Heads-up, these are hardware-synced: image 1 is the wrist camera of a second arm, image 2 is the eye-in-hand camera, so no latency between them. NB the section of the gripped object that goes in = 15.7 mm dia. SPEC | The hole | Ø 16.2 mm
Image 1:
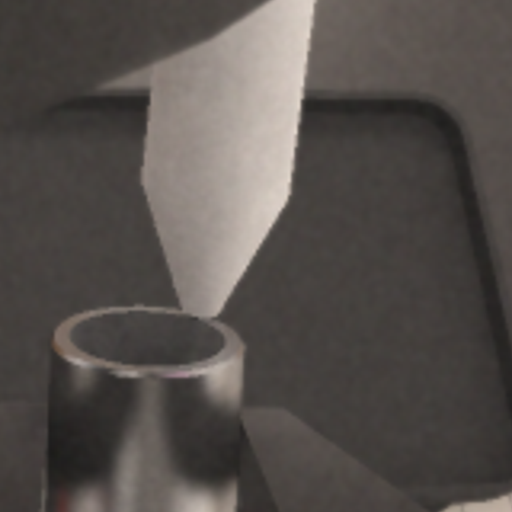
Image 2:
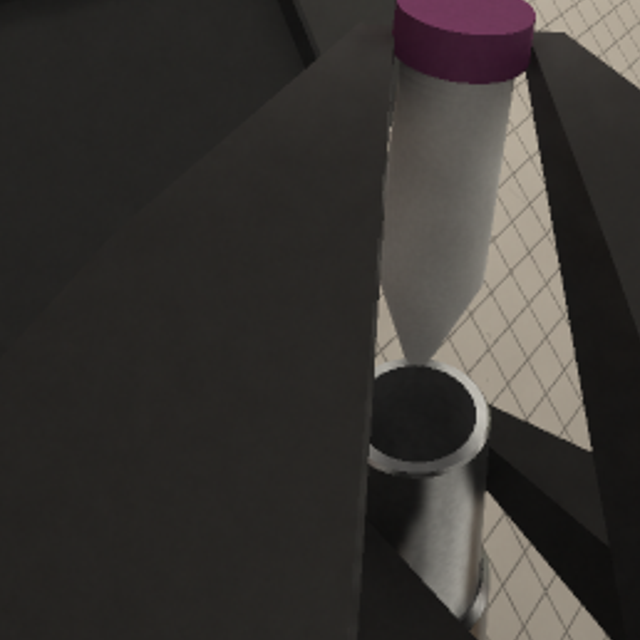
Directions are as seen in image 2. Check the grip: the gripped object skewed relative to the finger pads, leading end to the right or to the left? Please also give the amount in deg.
4° left
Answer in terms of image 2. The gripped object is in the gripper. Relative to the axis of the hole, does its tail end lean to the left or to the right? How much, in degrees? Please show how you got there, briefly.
Leading end at (417, 355)
50 mm back along its center line: (462, 30)
If it were straight, that would be at (434, 29)
The difference has a component of 28.0 px to the right
At about 7.44 px/mm, that's 28.0 / 7.44 = 3.8 mm
Its tail end leans asin(3.8 / 50) = 4° that way, so its leading end points to the left
Answer: 4° right
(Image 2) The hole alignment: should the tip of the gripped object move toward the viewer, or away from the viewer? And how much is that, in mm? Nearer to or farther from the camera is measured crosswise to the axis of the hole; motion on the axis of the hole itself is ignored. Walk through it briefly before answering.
Image 2: leading end at (417, 355), hole at (416, 411)
Image 1: leading end at (200, 311), hole at (147, 337)
Let g be the gap along the axis, d the offset away from image 2's camera, and s the offset to the right in image 2
s ≈ -0.2 mm
In image 2 it looks 6.9 mm out along the axis: 0.73 g + 0.68 d = 6.9
In image 1 it looks 5.6 mm across the axis (right is positive): 0.6 d + 0.8 s = 5.6
Solving: g = 0.5 mm, d = 9.6 mm
Answer: 9.6 mm toward
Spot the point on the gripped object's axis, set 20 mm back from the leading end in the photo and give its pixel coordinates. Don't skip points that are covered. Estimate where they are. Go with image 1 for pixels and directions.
(221, 133)
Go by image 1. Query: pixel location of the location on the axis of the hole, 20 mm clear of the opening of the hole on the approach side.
(154, 147)
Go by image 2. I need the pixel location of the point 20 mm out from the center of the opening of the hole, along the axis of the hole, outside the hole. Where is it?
(423, 278)
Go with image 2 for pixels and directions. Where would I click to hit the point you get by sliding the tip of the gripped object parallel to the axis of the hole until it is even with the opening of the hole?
(417, 356)
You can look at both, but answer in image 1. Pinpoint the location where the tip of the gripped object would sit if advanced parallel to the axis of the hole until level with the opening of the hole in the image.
(199, 313)
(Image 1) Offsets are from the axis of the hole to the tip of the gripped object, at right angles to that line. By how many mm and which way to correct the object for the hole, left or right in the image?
5.5 mm left
